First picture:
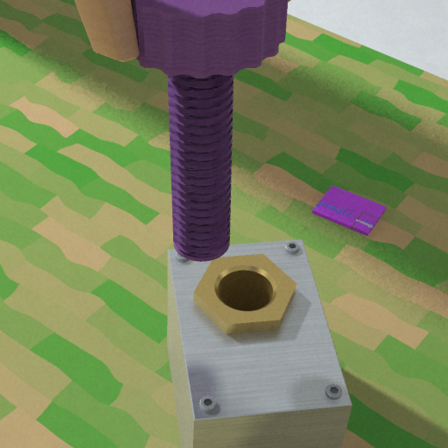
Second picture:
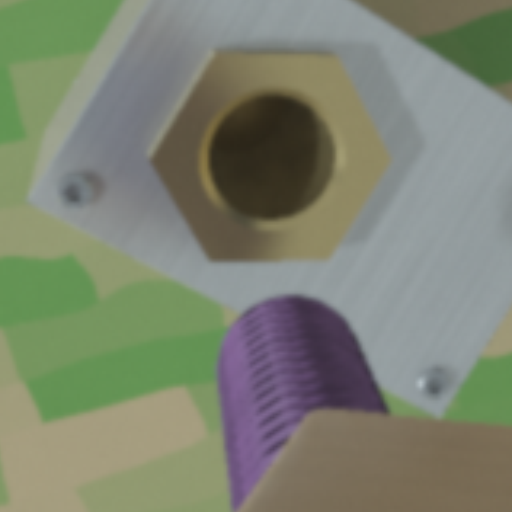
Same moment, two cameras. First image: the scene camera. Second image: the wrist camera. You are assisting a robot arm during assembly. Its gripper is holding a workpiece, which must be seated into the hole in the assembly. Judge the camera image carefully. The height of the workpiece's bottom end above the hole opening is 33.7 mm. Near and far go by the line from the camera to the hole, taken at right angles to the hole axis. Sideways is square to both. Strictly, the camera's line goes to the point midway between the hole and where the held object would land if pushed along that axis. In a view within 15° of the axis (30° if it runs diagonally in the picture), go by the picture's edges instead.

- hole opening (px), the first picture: (245, 287)
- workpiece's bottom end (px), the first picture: (201, 243)
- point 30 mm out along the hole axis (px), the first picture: (251, 230)
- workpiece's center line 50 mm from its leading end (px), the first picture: (200, 122)
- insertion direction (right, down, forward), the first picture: [-0.05, 0.70, 0.72]
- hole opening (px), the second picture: (273, 159)
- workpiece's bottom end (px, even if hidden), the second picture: (288, 359)
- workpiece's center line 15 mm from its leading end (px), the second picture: (301, 406)
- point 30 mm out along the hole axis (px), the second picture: (304, 206)
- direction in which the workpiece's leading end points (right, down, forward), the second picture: [-0.18, -0.20, 0.96]
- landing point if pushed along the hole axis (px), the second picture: (256, 282)
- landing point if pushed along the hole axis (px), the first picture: (198, 308)

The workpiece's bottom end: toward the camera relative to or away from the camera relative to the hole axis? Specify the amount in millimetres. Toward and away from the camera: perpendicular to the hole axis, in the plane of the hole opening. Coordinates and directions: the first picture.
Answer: toward, 12 mm

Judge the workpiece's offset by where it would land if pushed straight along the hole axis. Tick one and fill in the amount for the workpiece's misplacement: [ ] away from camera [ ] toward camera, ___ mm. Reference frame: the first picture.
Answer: Toward camera, 12 mm

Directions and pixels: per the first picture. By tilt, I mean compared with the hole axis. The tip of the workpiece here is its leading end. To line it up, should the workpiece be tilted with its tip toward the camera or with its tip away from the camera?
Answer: Tilt it 2° with its tip away from the camera.

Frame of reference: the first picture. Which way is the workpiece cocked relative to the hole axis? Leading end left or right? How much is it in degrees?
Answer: right, 2 degrees

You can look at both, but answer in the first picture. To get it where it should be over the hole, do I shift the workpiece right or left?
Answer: right

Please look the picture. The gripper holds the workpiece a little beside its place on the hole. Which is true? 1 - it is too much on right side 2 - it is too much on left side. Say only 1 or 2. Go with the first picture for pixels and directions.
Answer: 2
